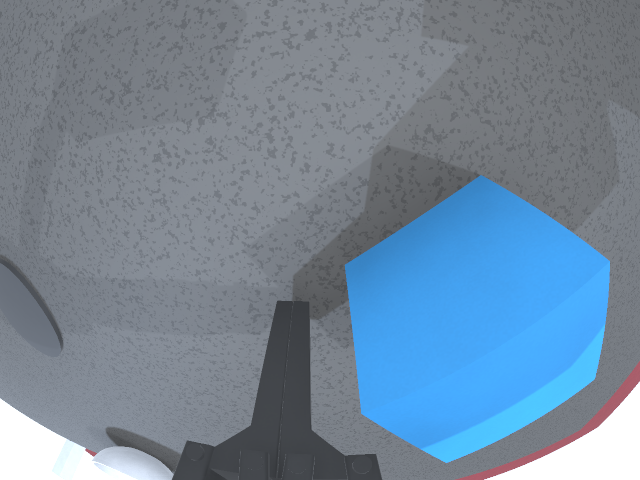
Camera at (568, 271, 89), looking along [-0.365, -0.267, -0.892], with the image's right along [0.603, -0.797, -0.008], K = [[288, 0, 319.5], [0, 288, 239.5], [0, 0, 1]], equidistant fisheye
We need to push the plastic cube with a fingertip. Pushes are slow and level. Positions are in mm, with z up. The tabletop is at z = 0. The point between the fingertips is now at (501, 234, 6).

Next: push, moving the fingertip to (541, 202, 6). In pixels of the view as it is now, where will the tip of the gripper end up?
(424, 293)

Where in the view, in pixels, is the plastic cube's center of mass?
(476, 326)

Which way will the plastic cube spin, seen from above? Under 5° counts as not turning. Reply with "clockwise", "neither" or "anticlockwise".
neither
